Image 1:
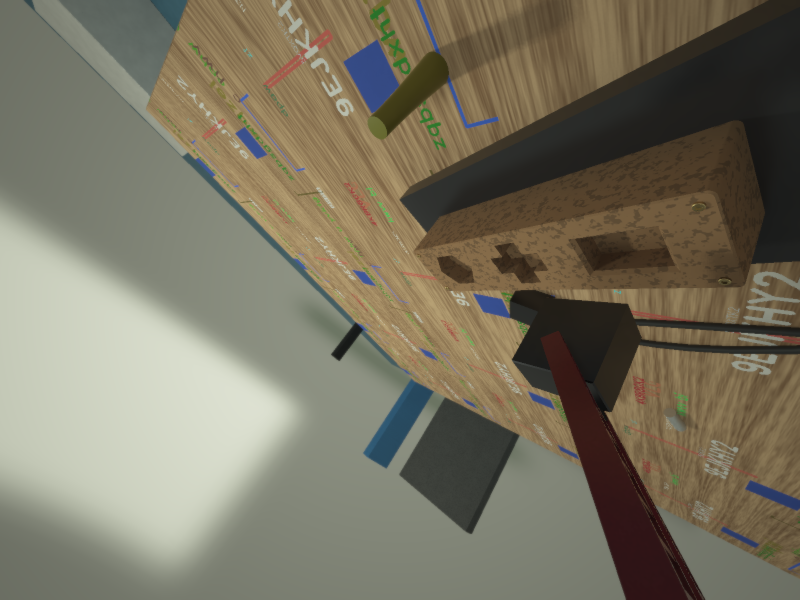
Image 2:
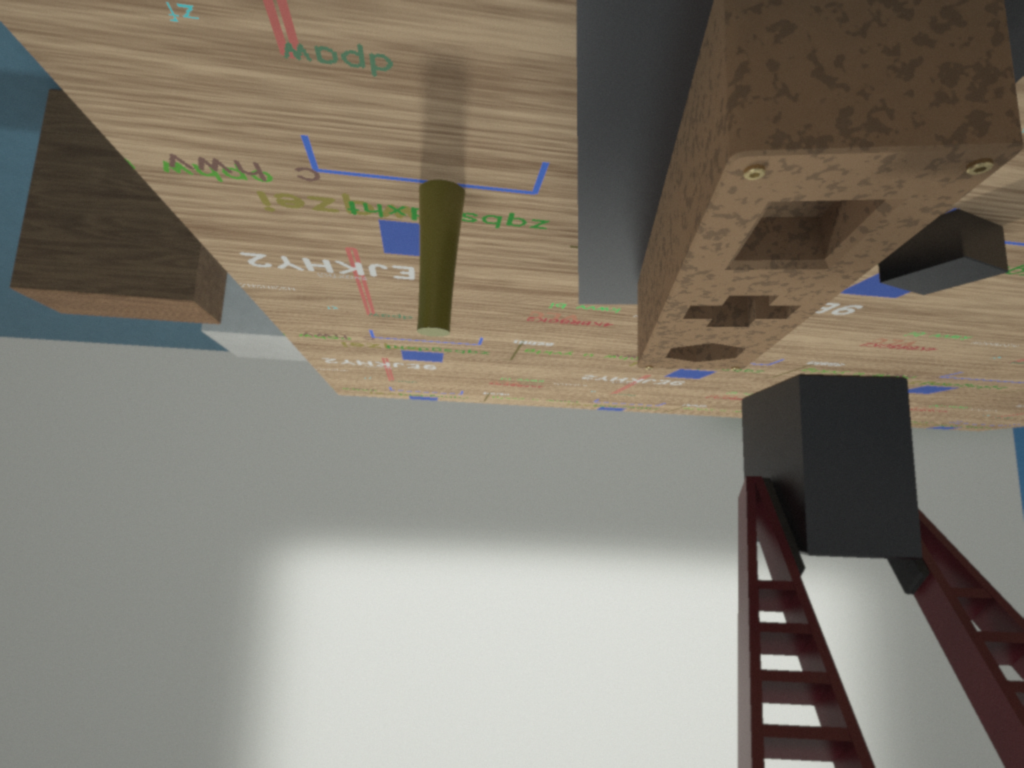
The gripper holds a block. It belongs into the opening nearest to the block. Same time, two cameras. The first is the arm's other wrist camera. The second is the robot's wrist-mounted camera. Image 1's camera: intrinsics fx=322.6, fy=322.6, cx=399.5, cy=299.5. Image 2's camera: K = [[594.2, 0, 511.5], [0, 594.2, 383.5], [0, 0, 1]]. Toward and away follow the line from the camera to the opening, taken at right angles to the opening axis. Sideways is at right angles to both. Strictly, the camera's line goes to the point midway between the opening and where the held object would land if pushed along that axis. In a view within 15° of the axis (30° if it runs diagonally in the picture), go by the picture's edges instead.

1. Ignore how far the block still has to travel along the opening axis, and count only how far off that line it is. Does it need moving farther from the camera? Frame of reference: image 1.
No.
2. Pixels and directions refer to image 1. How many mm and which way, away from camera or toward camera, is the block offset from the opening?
1.3 mm away from the camera.
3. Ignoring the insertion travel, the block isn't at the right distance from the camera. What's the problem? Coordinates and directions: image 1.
It's too far from the camera.
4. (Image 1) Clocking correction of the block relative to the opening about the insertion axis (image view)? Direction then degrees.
CCW 5 deg
